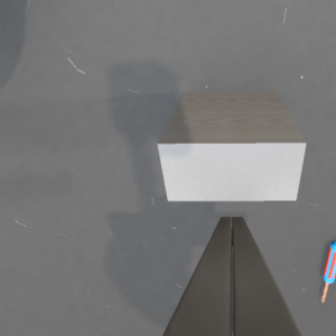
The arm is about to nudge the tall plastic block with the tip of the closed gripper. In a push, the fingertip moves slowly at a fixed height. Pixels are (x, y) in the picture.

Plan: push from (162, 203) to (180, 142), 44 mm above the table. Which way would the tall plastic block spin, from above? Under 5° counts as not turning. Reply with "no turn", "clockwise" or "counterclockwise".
clockwise
